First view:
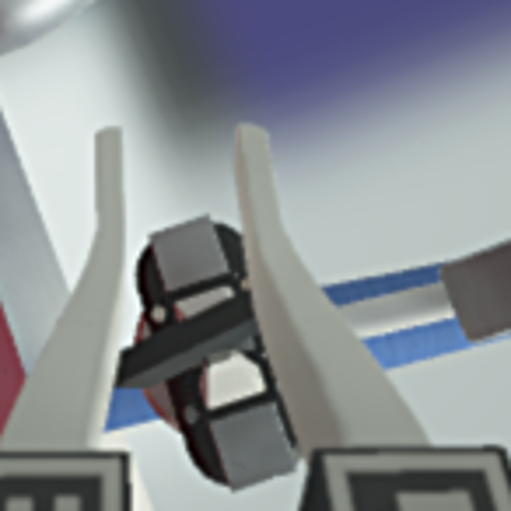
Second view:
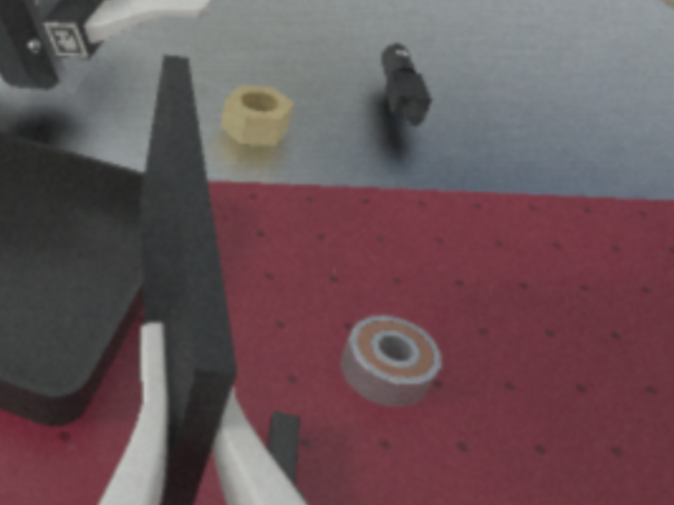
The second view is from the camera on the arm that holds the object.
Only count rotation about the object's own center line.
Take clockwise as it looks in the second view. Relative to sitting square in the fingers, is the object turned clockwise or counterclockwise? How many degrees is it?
7 degrees clockwise
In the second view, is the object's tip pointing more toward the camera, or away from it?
away
